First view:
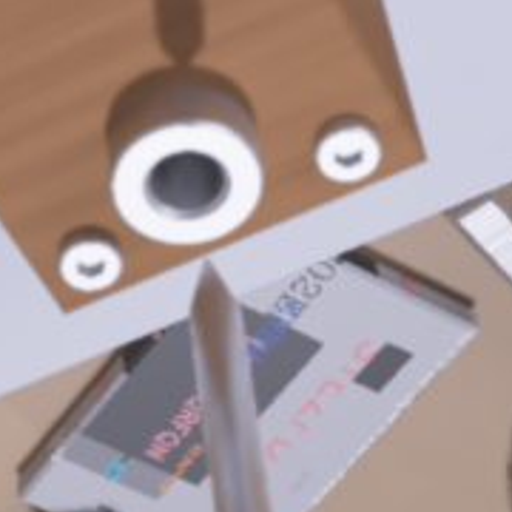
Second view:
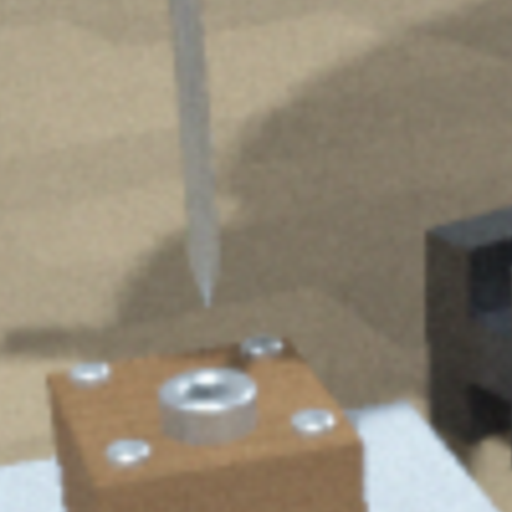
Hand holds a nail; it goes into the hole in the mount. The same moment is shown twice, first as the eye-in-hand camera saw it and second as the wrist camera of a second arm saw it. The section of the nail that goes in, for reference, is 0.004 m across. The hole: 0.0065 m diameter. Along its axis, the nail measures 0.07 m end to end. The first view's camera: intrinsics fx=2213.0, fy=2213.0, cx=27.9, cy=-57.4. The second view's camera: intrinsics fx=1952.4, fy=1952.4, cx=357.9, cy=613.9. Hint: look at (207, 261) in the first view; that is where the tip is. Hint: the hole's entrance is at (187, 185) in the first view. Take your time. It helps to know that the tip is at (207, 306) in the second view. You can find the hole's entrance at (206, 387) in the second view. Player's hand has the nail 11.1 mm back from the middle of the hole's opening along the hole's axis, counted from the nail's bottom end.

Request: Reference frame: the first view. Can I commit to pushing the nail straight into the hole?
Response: Yes. It's lined up and straight, so guide it straight in.
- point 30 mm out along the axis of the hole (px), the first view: (217, 436)
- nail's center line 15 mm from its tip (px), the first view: (225, 390)
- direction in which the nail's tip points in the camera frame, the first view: [-0.02, -0.52, 0.85]
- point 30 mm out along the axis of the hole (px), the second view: (188, 167)
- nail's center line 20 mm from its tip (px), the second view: (196, 156)
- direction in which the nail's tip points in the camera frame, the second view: [0.03, 0.86, 0.51]
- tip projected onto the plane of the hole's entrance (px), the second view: (214, 384)
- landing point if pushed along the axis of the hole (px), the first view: (196, 177)

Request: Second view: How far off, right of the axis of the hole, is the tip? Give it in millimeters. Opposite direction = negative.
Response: 1
